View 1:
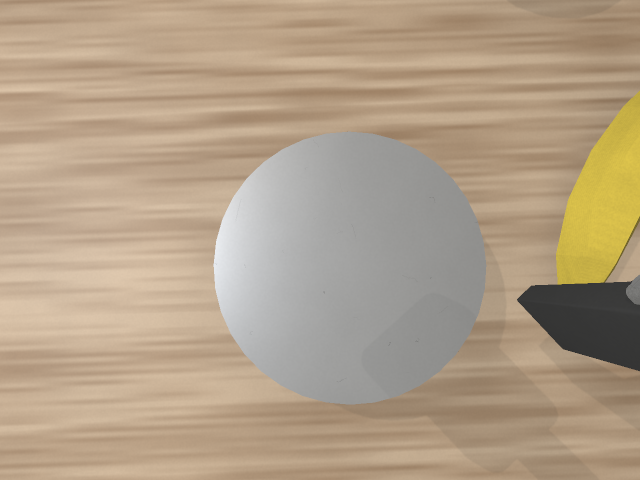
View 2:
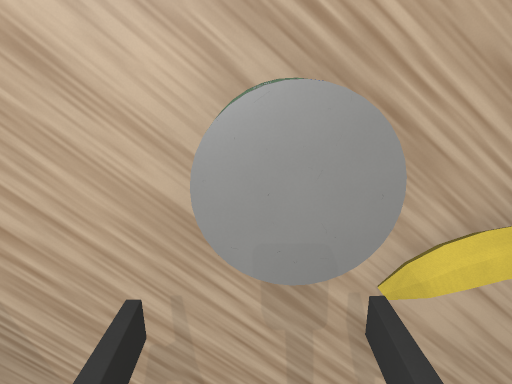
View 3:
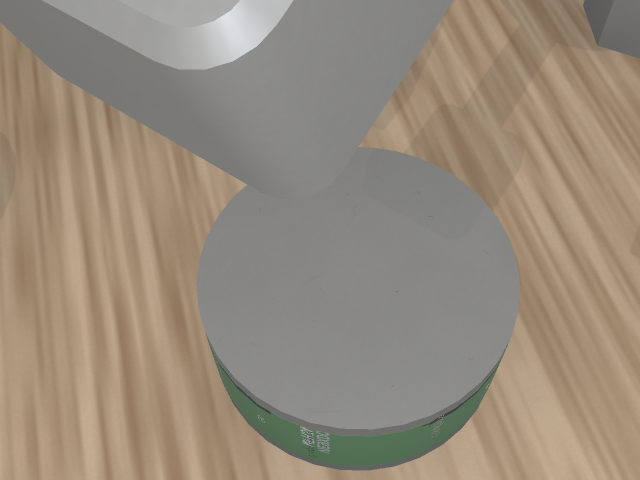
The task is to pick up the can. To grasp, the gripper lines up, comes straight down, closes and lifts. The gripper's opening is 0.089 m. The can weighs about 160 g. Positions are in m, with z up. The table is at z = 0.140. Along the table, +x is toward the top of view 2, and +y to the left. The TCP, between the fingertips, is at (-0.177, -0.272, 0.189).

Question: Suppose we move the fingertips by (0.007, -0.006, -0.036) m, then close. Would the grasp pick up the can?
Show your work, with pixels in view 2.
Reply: Open fingertips: (177, 258) and (357, 256)
Their height above the table: 0.012 m
Way in: clear.
The fingers overlap it by 0.023 m from their tips.
They only catch its edge, so the first finger pushes it aside.
Answer: No
